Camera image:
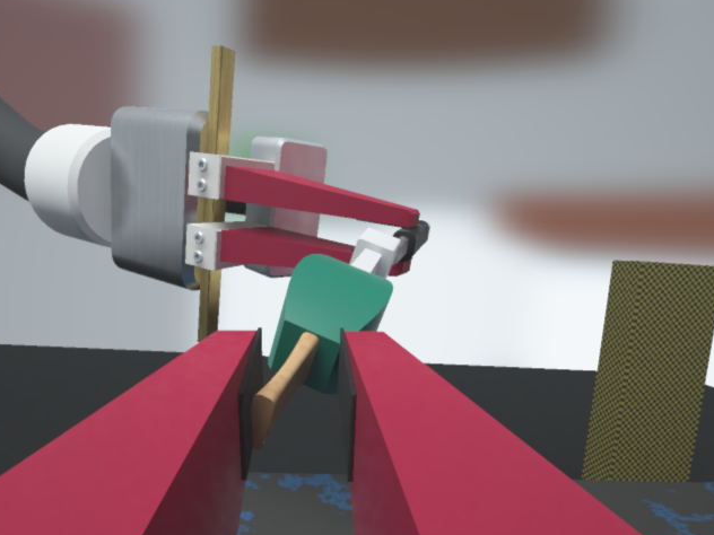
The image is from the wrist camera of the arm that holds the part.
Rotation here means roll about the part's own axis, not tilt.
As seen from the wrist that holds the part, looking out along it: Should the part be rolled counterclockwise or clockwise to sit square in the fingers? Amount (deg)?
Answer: 15° counterclockwise
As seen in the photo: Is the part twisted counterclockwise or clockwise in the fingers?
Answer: Clockwise
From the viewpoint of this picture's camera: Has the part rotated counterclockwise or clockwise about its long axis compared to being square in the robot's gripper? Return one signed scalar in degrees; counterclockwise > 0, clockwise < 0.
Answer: -15
